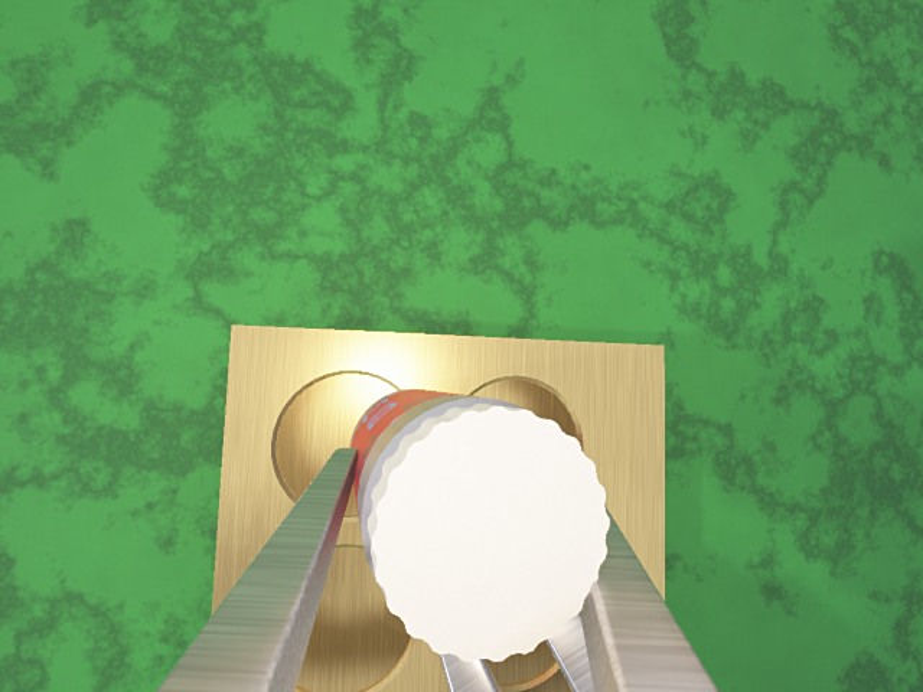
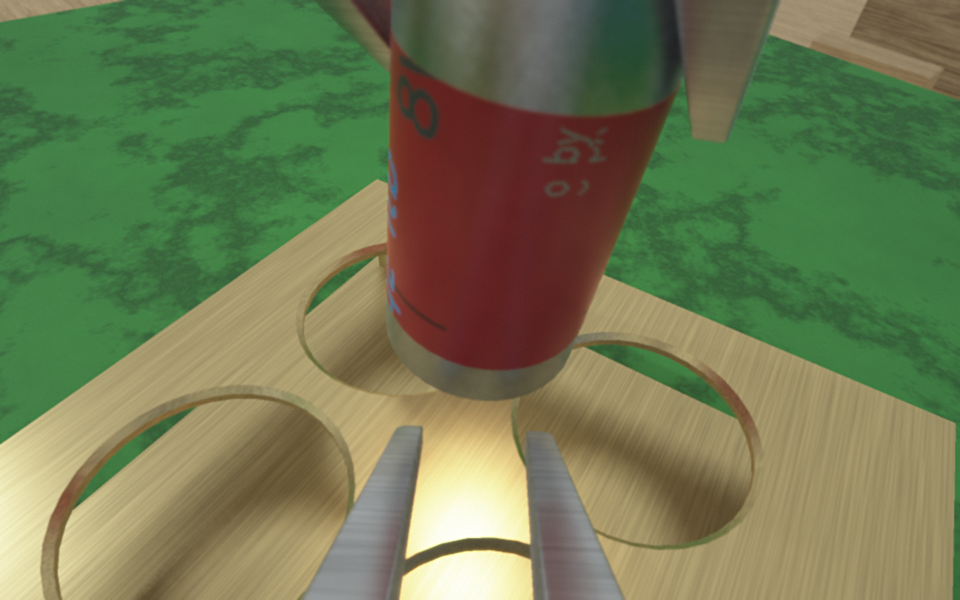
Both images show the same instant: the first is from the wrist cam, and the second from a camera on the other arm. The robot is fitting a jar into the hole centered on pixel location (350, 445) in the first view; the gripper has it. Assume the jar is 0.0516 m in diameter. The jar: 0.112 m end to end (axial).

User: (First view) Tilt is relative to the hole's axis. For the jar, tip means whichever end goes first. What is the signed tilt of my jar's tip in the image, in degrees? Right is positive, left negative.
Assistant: -5°

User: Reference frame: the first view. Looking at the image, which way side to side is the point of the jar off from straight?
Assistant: Left

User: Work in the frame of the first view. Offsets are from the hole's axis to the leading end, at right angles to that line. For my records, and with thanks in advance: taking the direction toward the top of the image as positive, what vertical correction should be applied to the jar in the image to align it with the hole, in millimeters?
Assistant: +1.3 mm

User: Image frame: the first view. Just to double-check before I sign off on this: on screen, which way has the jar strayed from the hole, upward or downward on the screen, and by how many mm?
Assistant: Downward, 1.3 mm

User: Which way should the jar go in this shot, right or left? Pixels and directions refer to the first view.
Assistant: It should go left.

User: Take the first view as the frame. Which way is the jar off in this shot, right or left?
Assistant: It's off to the right.
